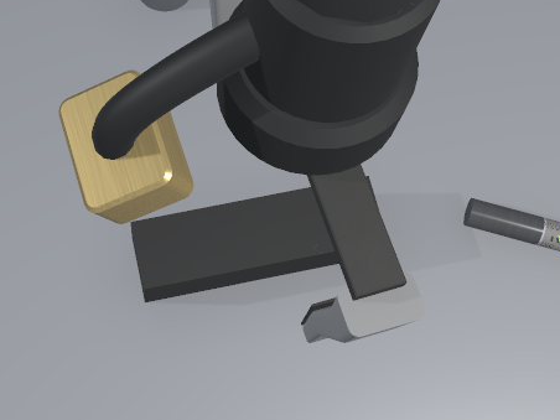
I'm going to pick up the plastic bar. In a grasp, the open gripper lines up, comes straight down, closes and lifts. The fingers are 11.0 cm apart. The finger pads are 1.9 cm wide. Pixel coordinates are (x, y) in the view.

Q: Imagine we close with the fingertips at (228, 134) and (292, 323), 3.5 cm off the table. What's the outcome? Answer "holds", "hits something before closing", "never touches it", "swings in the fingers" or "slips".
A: never touches it
